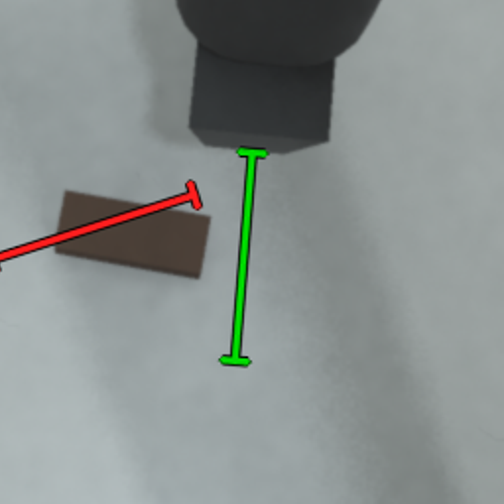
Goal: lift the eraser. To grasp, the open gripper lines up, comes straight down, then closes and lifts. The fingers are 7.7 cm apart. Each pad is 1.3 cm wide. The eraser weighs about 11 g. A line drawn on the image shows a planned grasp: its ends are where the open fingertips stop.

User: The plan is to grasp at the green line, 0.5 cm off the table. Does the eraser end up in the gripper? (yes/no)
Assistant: no
